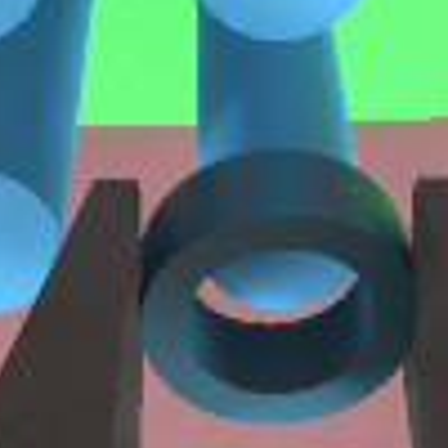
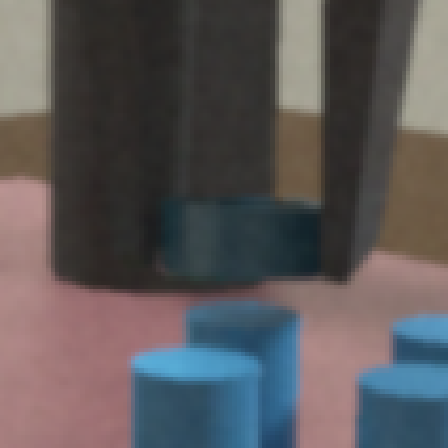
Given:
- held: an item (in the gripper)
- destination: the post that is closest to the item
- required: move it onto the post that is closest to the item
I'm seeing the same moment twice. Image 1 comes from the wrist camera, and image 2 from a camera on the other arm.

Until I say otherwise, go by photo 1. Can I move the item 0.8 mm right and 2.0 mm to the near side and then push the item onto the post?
No. That move goes the wrong way. Tilt the item's rear end 7° to the near side, pivoting on its leading end. Move the item 0.8 mm right and 2.0 mm to the far side. Then slide it straight on.
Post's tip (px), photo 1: (282, 239)
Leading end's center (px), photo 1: (273, 254)
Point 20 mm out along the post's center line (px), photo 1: (295, 397)
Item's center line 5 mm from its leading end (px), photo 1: (278, 299)
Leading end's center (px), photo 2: (248, 273)
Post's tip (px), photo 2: (242, 314)
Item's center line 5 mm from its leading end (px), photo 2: (249, 227)
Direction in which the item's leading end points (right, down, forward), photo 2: [-0.03, 0.99, 0.15]
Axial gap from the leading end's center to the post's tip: 5.1 mm
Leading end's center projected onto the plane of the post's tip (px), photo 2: (247, 318)
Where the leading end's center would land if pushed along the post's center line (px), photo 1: (270, 218)
